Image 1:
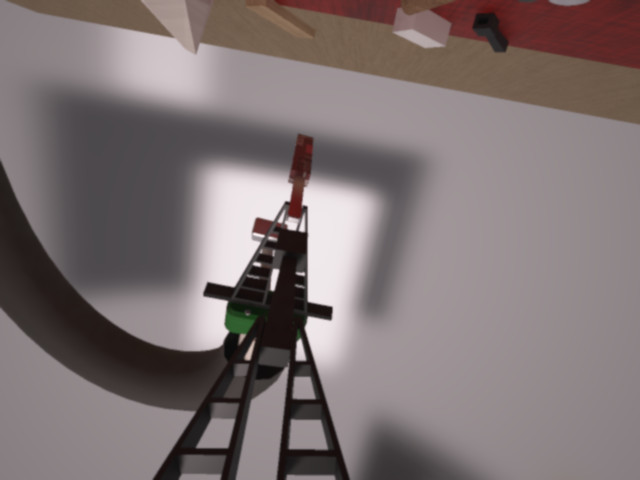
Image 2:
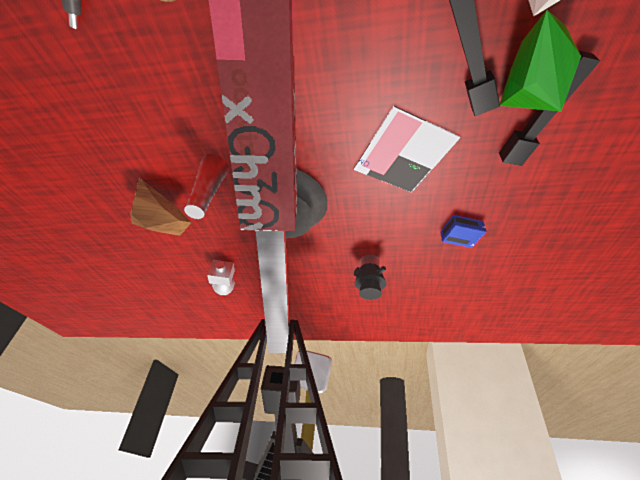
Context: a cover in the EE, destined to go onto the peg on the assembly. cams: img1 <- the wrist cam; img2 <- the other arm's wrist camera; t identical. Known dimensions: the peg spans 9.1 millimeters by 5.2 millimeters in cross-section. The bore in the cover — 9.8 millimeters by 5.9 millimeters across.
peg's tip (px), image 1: (293, 220)
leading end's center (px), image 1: (292, 239)
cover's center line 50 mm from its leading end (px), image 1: (283, 297)
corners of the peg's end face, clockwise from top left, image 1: (288, 217), (298, 219), (297, 222), (288, 220)
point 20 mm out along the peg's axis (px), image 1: (291, 236)
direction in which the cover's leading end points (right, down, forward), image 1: [0.02, -0.56, 0.83]
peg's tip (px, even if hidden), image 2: (279, 349)
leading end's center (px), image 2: (280, 378)
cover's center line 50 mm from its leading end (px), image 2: (285, 427)
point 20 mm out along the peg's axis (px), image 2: (281, 375)
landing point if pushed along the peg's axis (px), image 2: (278, 346)
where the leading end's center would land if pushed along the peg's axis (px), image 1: (295, 218)
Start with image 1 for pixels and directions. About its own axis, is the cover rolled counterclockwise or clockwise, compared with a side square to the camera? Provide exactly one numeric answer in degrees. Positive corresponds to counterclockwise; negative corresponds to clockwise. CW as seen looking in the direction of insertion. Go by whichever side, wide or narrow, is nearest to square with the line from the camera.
-1
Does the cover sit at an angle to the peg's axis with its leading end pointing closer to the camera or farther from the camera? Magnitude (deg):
0°
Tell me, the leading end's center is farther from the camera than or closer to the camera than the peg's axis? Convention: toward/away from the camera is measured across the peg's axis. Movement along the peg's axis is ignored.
closer
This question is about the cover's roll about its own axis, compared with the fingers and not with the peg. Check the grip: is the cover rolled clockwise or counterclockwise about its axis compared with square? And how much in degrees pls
clockwise, 9°
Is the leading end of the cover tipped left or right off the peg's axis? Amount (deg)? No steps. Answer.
right, 1°
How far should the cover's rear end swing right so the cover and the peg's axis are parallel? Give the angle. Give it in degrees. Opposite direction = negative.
1
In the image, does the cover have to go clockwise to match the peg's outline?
Yes.
